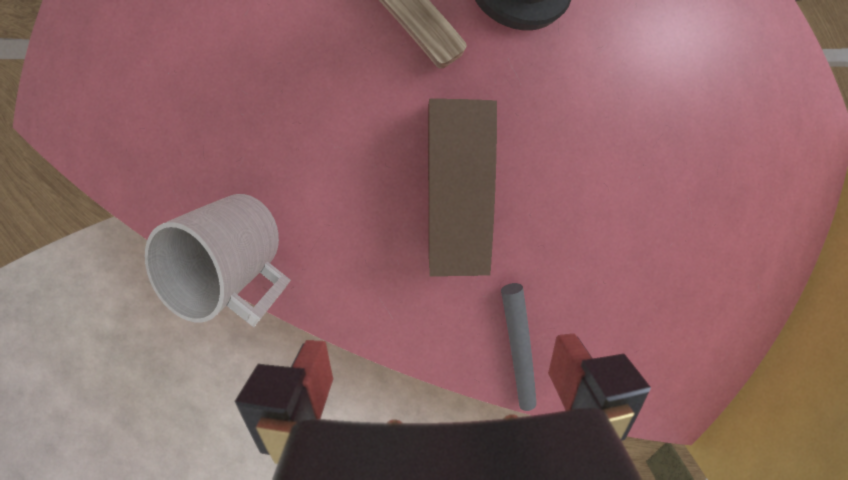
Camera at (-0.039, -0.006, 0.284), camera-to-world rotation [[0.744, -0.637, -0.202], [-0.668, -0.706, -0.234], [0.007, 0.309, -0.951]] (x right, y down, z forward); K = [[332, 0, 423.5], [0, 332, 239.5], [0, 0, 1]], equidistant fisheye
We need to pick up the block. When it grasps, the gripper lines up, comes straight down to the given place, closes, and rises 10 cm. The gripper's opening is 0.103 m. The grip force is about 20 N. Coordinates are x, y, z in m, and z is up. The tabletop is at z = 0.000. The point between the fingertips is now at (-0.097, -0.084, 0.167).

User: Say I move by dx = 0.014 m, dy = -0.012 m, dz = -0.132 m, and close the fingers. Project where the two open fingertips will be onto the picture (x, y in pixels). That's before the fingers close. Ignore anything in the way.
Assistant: (392, 257) and (517, 255)

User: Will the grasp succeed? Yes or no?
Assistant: Yes

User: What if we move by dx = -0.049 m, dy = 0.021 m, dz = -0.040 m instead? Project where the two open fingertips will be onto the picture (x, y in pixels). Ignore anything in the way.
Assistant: (271, 336) and (439, 340)

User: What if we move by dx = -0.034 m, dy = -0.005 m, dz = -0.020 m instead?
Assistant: (308, 373) and (494, 374)

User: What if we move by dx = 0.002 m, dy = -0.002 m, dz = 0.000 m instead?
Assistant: (336, 361) and (557, 354)

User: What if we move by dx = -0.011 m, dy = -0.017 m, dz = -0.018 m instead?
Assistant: (348, 369) and (539, 363)

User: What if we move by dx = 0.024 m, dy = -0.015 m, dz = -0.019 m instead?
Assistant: (391, 331) and (587, 321)

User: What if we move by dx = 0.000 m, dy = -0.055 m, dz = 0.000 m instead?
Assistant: (411, 421) and (594, 404)

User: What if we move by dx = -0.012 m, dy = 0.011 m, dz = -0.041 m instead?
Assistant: (319, 315) and (501, 314)

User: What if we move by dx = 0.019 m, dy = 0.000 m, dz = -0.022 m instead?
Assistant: (364, 314) and (566, 307)
